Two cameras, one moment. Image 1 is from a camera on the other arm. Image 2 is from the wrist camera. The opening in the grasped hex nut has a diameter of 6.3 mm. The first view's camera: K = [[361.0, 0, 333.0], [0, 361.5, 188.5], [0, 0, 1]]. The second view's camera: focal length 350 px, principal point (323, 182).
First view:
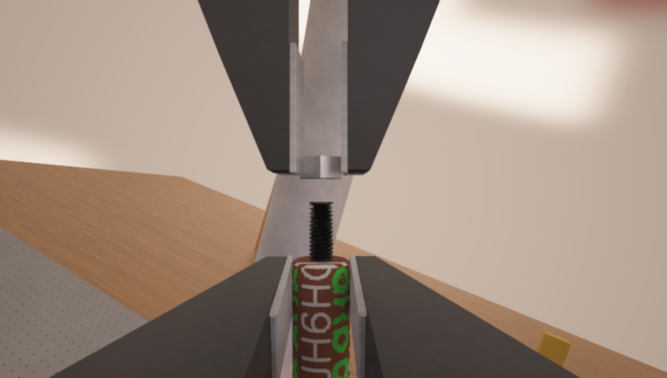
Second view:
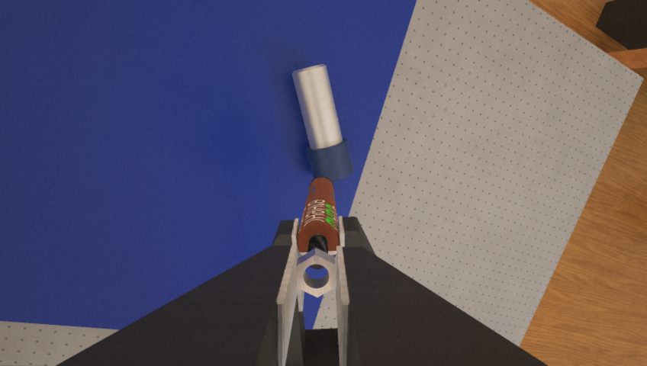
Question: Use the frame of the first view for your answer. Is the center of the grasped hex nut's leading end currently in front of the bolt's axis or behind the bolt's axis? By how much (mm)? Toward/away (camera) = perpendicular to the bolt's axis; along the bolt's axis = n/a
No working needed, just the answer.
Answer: in front, 0.1 mm
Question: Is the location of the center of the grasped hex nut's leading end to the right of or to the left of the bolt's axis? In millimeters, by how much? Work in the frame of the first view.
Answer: 0.0 mm
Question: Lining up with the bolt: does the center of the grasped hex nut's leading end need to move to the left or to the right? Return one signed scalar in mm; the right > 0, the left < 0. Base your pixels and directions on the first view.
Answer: 0.0
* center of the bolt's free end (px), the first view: (321, 201)
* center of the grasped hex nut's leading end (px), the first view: (321, 179)
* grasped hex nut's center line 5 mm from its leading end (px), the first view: (321, 158)
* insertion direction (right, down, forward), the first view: [0.00, 1.00, 0.00]
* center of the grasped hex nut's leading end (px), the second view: (316, 267)
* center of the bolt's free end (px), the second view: (317, 259)
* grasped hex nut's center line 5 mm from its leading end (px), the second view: (316, 276)
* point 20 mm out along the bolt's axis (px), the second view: (315, 295)
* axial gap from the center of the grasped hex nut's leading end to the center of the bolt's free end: 5.3 mm
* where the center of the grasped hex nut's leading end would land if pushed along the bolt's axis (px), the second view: (317, 259)
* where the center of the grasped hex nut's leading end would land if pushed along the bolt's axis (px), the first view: (321, 201)
